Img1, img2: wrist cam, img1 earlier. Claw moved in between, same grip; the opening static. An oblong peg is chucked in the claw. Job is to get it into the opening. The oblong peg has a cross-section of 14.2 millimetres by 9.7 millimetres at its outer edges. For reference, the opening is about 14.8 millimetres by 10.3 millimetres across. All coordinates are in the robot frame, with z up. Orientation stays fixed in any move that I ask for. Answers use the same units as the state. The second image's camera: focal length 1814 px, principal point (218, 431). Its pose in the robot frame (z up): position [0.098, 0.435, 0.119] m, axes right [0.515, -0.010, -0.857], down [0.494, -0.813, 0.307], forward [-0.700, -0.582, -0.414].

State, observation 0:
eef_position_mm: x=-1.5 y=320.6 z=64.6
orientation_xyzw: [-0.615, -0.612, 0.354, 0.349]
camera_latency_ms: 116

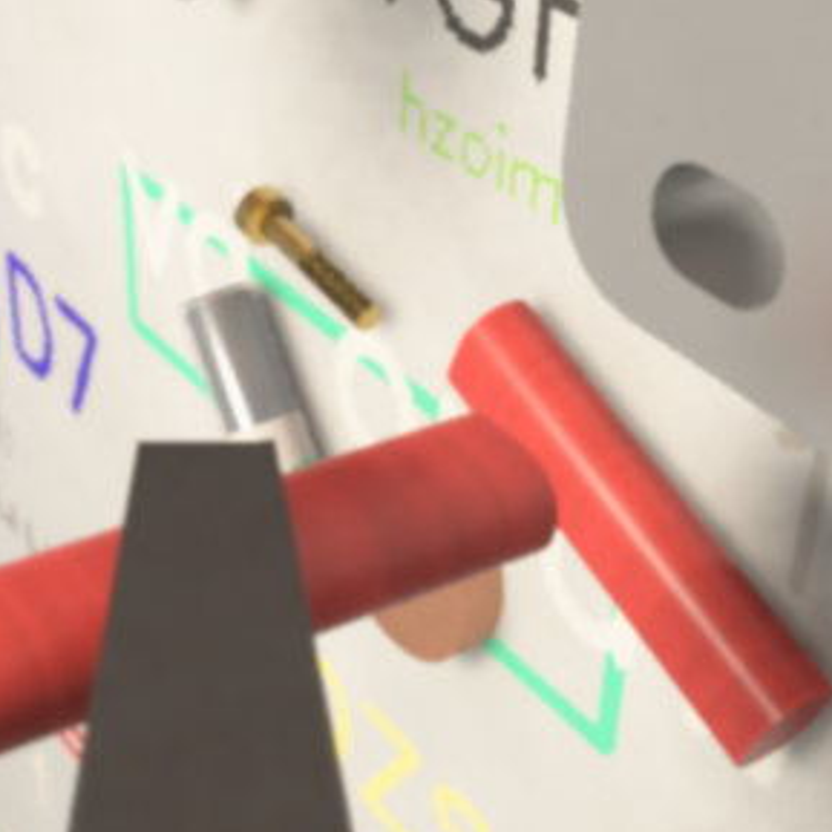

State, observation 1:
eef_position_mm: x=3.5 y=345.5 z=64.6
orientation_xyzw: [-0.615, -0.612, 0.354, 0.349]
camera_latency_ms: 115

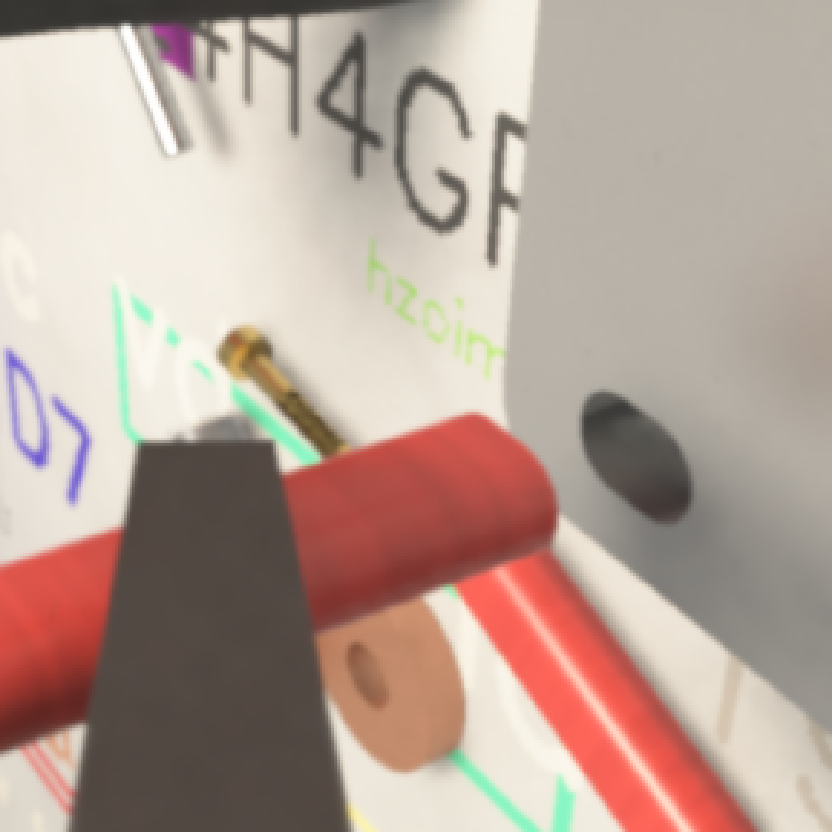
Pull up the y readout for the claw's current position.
345.5
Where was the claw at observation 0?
x=-1.5 y=320.6 z=64.6
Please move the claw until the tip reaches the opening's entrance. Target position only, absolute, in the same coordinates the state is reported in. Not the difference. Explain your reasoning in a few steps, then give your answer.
Now at x=3.5 y=345.5 z=64.6
Move by x=-2.7 y=-6.0 z=-17.6
x: 3.5 - 2.7 = 0.8
y: 345.5 - 6.0 = 339.5
z: 64.6 - 17.6 = 47.0
Answer: x=0.8 y=339.5 z=47.0
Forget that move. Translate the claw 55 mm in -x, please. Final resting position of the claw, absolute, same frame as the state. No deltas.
x=-51.5 y=345.5 z=64.6
